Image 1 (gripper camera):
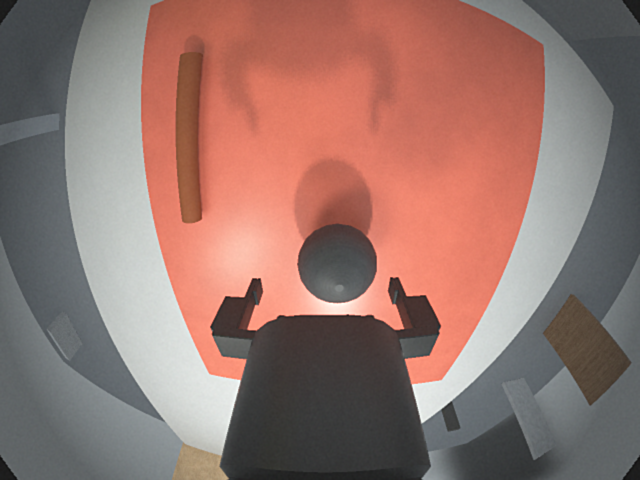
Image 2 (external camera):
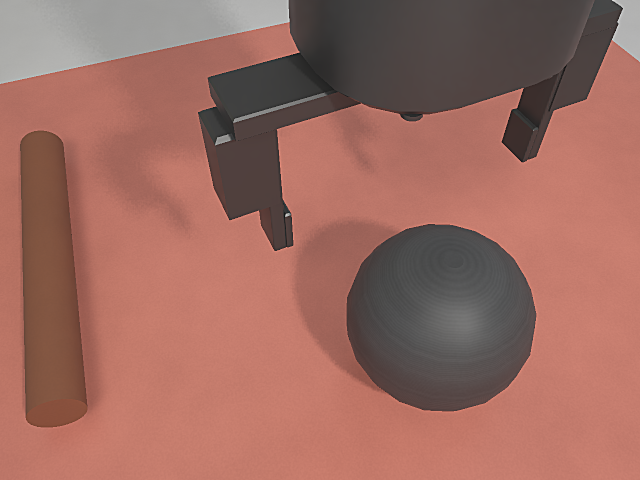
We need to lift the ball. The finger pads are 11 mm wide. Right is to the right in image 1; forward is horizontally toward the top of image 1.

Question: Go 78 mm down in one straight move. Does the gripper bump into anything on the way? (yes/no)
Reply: yes
